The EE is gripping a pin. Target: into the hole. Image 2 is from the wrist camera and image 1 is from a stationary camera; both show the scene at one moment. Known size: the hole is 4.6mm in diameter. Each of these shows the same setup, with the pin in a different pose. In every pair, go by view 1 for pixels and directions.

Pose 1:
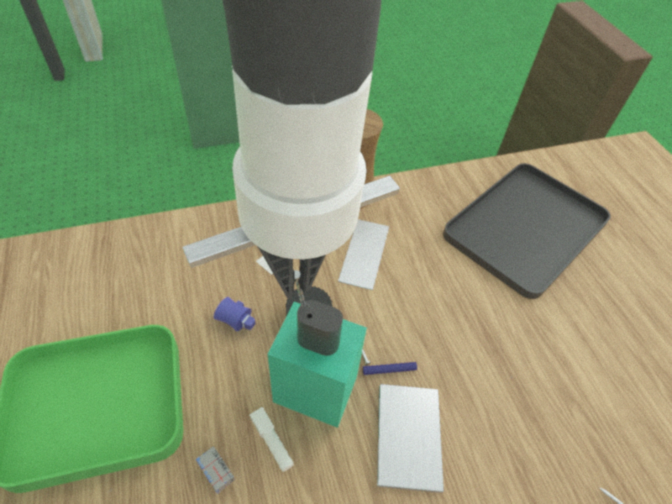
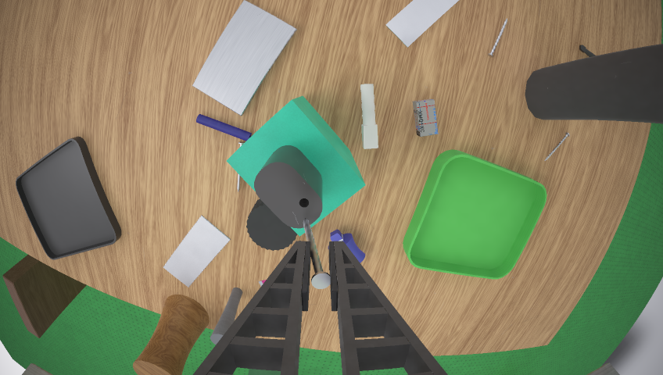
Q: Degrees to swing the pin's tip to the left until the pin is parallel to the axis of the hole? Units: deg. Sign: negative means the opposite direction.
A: +7
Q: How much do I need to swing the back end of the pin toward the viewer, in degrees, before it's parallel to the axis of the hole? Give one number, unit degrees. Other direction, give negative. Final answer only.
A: -5
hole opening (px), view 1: [309, 316]

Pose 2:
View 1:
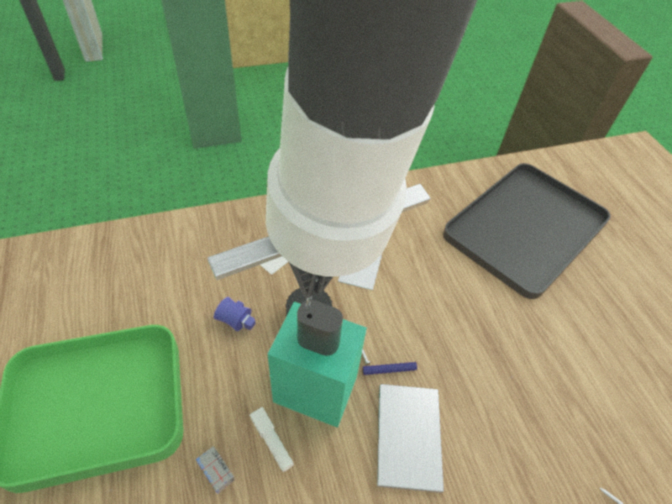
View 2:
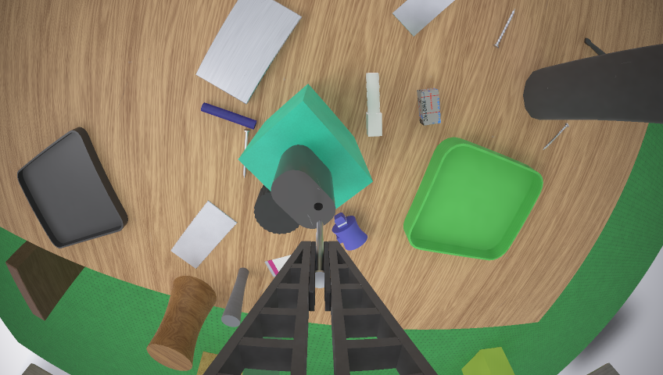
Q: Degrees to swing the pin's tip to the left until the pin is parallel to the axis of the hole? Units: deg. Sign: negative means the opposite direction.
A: -5
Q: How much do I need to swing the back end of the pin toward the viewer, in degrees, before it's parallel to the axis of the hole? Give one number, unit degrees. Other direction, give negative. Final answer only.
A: -8
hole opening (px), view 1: [309, 316]

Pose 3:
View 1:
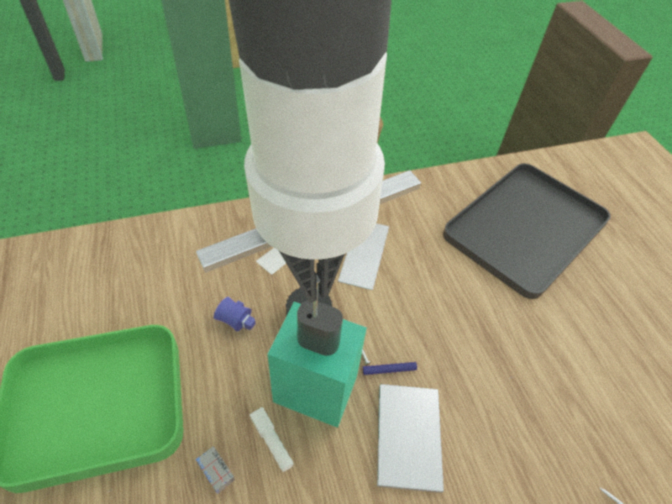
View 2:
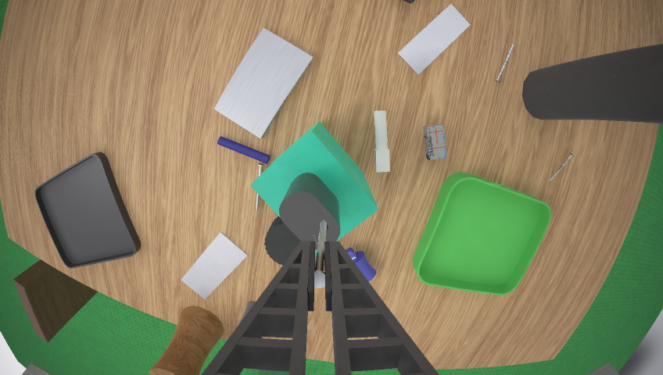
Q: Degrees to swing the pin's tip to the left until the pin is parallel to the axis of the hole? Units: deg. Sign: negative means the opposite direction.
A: 0
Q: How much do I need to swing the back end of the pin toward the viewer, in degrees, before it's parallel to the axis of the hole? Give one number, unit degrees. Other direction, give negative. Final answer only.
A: 0
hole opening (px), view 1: [309, 316]
